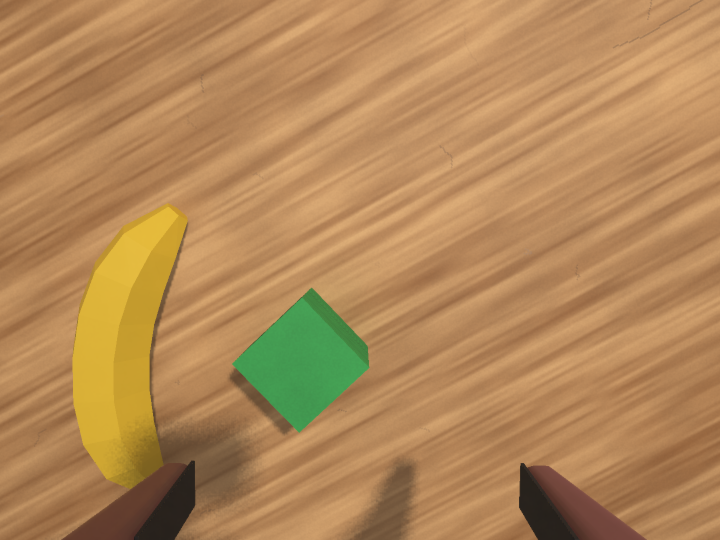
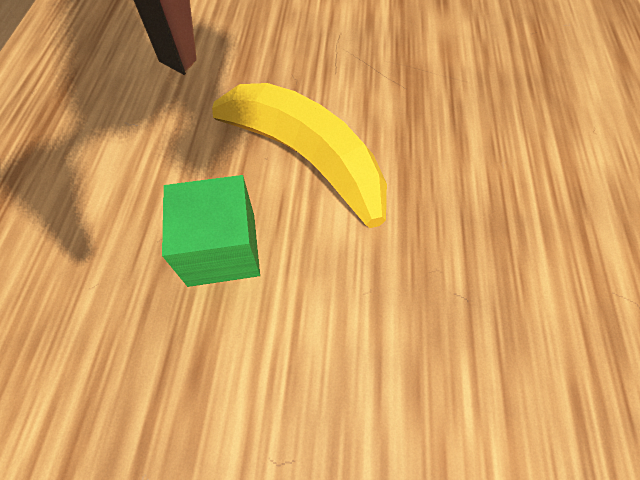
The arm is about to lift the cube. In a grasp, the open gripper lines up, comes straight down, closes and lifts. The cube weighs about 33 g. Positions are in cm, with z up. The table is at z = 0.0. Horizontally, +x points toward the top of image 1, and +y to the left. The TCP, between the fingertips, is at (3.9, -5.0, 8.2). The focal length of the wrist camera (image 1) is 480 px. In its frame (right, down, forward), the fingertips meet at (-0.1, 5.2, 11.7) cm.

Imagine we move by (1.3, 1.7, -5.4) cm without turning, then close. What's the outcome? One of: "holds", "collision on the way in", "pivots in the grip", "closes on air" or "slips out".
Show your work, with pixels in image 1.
Open fingertips: (199, 368) and (421, 370)
Their height above the table: 2.8 cm
Way in: clear.
The fingers overlap it by 0.6 cm from their tips.
Width at the pads: 4.6 cm
Once gripped, the pads press on it head-on.
Weight: about 33 g
Center of mass: (306, 354), 0.3 cm horizontally from the middle of where it's gripped
The pads can hold that.
Answer: holds

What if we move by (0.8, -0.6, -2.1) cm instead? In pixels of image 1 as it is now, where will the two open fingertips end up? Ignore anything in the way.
(242, 418) and (518, 420)

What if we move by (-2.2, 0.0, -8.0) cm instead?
(262, 434) and (453, 435)

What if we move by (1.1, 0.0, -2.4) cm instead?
(222, 405) and (492, 407)

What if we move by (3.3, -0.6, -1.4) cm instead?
(232, 335) and (526, 338)

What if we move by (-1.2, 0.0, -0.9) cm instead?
(208, 506) and (506, 508)

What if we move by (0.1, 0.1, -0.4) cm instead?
(198, 471) and (511, 473)
